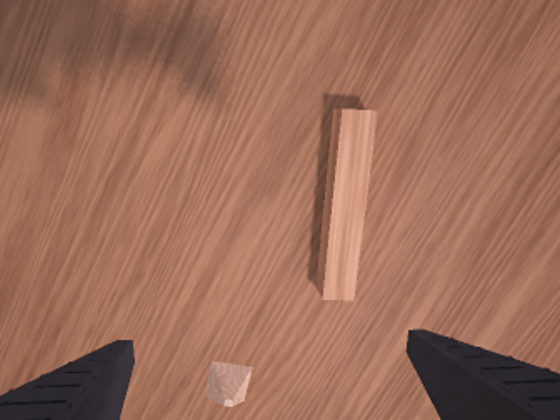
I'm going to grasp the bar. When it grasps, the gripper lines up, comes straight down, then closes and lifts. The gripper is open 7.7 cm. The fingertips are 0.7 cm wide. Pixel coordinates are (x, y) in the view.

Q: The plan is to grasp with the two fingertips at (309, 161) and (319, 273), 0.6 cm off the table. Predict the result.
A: A finger hits the bar on the way in.
